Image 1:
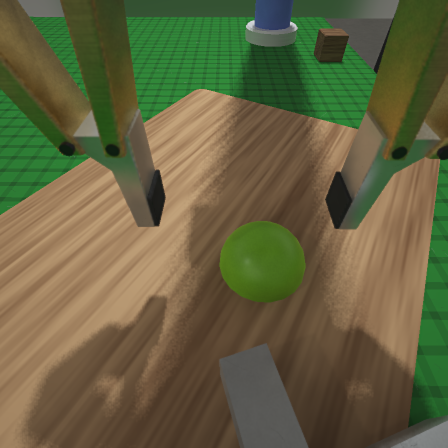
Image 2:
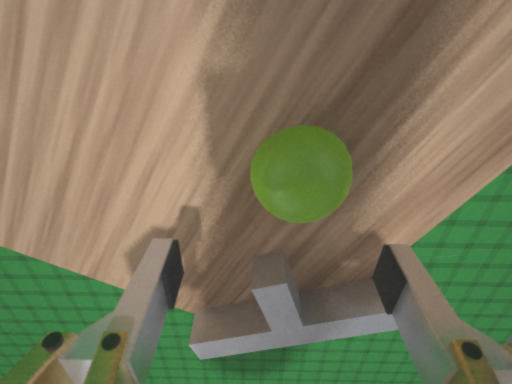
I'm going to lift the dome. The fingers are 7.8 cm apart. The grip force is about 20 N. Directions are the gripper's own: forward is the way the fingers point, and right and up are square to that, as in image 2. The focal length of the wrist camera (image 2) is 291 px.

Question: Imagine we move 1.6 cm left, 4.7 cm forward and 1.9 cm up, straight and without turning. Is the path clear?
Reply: No
